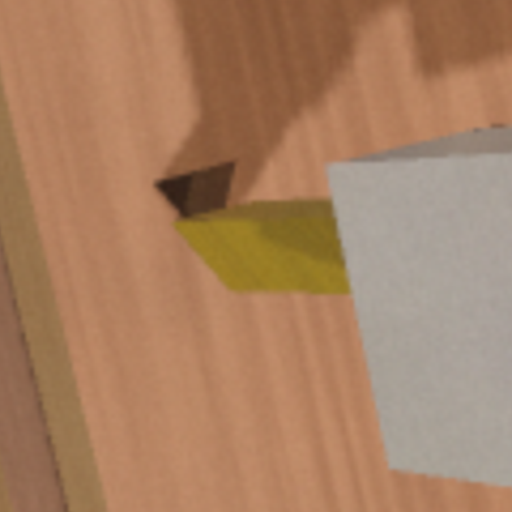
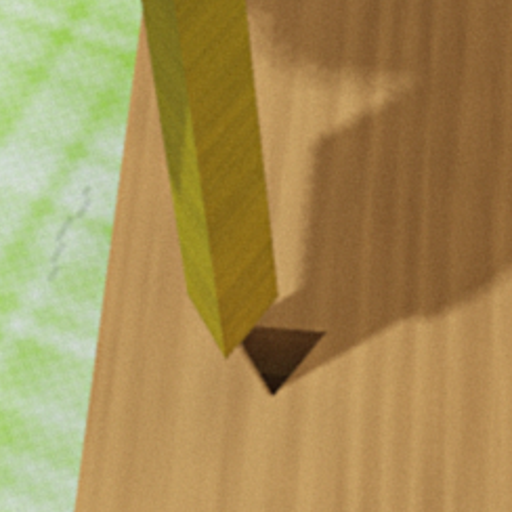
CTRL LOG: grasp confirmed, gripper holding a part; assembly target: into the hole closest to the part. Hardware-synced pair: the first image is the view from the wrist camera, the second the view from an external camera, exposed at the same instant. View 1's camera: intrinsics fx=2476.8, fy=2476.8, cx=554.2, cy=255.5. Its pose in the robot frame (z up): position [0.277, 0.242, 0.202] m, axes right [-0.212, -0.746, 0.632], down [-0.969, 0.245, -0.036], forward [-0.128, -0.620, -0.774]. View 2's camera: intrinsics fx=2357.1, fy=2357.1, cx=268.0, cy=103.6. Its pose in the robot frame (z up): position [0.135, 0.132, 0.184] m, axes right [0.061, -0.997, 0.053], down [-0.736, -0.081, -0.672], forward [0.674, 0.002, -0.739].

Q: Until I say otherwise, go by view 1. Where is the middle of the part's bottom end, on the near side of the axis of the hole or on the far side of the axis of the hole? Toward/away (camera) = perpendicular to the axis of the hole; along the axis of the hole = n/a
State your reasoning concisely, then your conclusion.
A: View 1: tip at (216, 238), hole at (201, 199)
View 2: tip at (230, 318), hole at (276, 350)
Let g be the gap along the axis, d the offset away from view 1's camera, and s the offset downward in view 1
s ≈ 3.4 mm
In view 1 it looks 0.9 mm out along the axis: 0.52 g + 0.85 d - 0.01 s = 0.9
In view 2 it looks 2.4 mm out along the axis: 0.59 g - 0.11 d - 0.8 s = 2.4
Solving: g = 8.0 mm, d = -3.8 mm
Answer: Near side

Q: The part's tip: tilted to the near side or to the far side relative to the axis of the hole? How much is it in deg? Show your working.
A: If it were straight, the part would be seen about 32° from end-on
It's seen about 25° from end-on
Its tail end leans 32 - 25 = 7° to the near side, so its tip points to the far side
Answer: 7° to the far side

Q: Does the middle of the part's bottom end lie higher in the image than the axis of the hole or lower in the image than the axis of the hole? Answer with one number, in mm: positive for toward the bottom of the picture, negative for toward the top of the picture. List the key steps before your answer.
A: Tip at (216, 238), hole at (201, 199)
Gap along the axis ≈ 7.9 mm
Pushed straight in, it lands at (168, 241)
Its miss has a component of 39.5 px toward the bottom of the picture
Scale that way ≈ 11.52 px/mm
Offset = 39.5 / 11.52 = 3.4 mm
Answer: 3.4
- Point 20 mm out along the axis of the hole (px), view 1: (330, 185)
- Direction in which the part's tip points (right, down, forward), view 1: [-0.53, 0.00, 0.84]
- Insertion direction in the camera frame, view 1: [-0.63, 0.04, 0.77]
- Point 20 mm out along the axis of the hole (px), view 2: (289, 206)
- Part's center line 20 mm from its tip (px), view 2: (209, 165)
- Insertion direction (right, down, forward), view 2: [-0.05, 0.67, 0.74]
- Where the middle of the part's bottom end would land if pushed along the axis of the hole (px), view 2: (227, 372)

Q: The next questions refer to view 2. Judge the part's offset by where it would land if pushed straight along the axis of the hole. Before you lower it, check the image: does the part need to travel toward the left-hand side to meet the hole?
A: No

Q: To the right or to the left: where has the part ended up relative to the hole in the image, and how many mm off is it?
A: To the left, 4.2 mm

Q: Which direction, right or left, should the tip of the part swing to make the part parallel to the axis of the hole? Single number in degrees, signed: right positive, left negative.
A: -7

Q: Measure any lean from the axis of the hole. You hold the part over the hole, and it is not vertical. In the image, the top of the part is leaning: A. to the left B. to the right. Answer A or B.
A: A
